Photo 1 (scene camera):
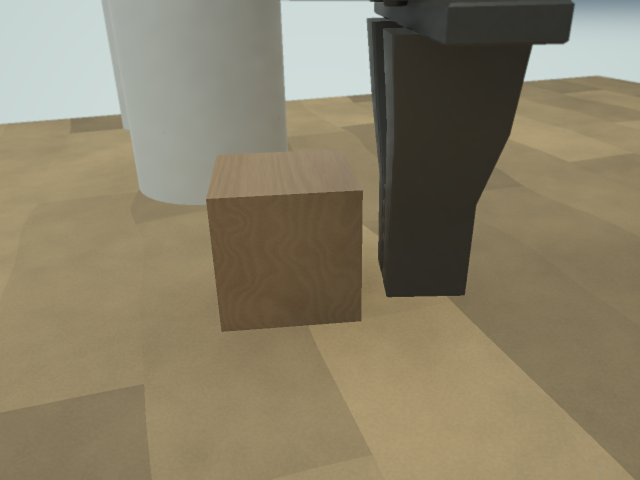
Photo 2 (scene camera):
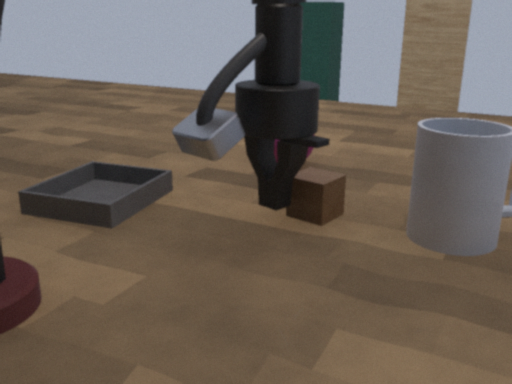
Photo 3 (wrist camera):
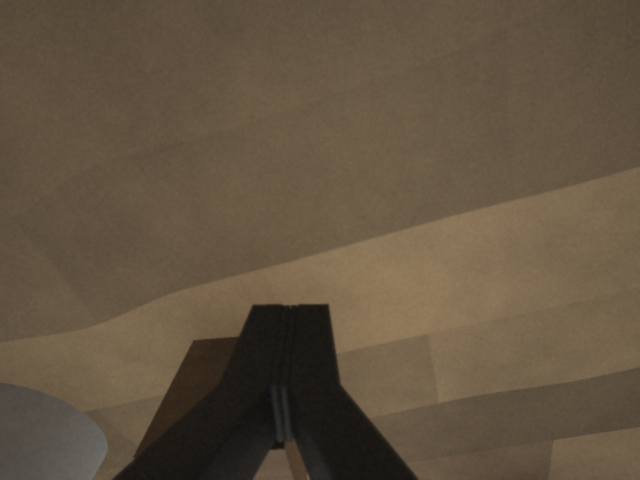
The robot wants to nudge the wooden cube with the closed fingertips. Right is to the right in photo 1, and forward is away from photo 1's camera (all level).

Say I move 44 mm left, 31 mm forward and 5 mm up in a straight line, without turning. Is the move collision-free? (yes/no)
no
